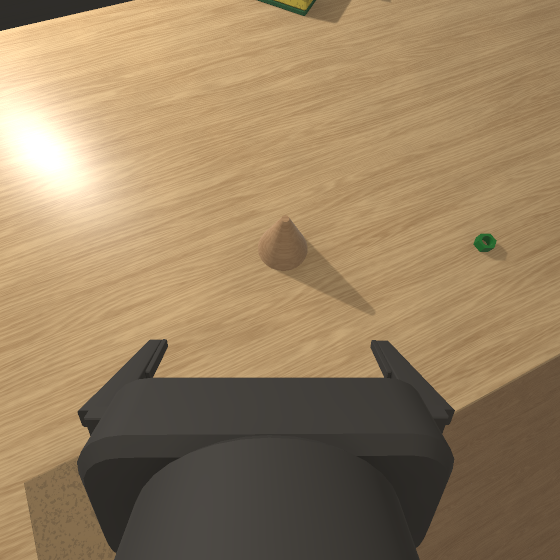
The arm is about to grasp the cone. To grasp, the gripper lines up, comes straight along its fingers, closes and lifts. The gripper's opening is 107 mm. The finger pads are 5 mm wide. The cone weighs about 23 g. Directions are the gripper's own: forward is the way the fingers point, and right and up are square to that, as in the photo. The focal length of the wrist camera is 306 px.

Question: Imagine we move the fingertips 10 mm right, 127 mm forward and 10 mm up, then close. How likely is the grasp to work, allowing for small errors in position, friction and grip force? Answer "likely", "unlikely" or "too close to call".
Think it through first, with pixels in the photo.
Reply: Open fingertips: (221, 246) and (341, 247)
Their height above the table: 25 mm
Way in: clear.
The fingers overlap it by 5 mm from their tips.
They meet a corner or a slope.
That's too steep for friction to hold.
Answer: unlikely

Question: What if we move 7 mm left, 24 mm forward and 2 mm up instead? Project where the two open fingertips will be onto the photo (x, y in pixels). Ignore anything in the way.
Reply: (168, 315) and (348, 316)

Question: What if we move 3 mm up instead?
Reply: (166, 337) and (371, 338)
